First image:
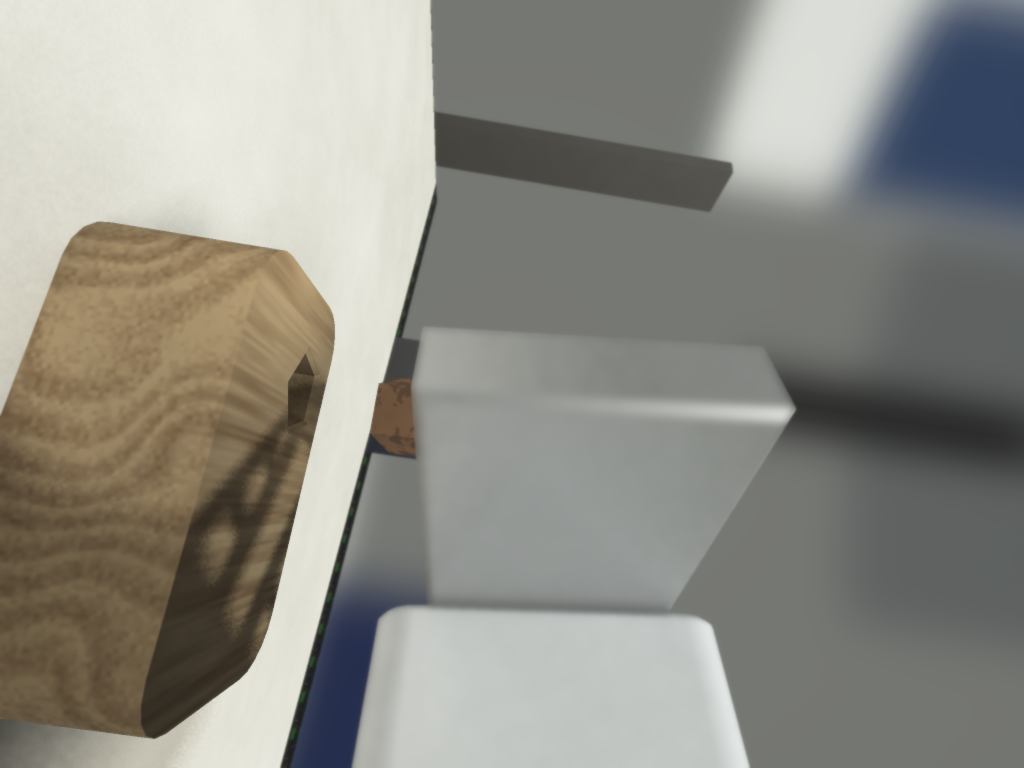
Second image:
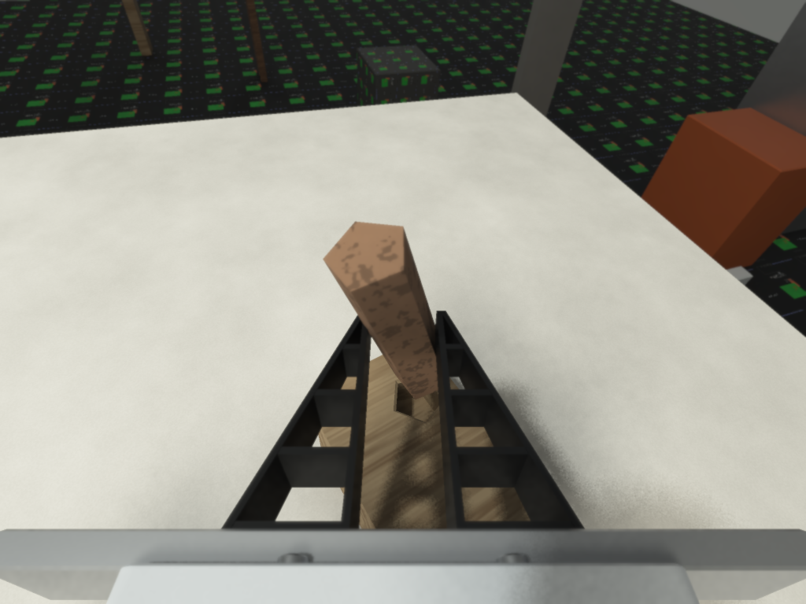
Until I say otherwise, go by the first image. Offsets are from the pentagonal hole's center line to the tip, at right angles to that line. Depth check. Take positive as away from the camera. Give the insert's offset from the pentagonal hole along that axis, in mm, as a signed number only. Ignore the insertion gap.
-1.9

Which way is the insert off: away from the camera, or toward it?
toward

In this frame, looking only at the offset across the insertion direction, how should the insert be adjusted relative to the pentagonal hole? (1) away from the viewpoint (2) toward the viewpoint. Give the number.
1

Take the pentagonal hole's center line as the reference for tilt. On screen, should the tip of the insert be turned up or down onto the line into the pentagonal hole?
up

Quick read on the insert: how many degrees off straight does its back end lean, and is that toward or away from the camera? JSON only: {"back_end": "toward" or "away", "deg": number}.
{"back_end": "toward", "deg": 19}

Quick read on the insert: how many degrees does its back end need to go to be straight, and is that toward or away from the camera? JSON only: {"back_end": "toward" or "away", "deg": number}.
{"back_end": "away", "deg": 19}

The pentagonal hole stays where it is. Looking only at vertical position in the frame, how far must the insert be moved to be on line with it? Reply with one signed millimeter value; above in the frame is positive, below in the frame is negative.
+1.8 mm

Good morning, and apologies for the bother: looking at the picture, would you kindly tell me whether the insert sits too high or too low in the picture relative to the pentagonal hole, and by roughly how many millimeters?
Too low, by 1.8 mm
